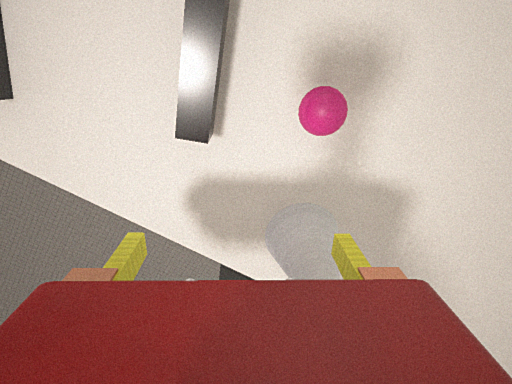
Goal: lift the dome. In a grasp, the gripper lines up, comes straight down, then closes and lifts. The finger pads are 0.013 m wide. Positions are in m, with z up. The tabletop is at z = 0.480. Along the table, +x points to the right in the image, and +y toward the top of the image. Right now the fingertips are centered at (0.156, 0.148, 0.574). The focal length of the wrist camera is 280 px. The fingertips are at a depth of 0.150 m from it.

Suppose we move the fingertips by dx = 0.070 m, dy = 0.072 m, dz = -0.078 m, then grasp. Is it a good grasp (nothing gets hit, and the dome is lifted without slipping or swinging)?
No.

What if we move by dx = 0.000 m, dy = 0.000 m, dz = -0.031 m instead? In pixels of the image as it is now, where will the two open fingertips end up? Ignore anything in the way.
(161, 215) and (318, 216)

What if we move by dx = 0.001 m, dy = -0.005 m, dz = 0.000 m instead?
(148, 251) and (332, 251)

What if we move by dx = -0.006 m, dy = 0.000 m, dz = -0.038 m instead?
(154, 210) and (306, 211)

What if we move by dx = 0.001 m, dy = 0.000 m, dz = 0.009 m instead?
(141, 253) and (338, 253)
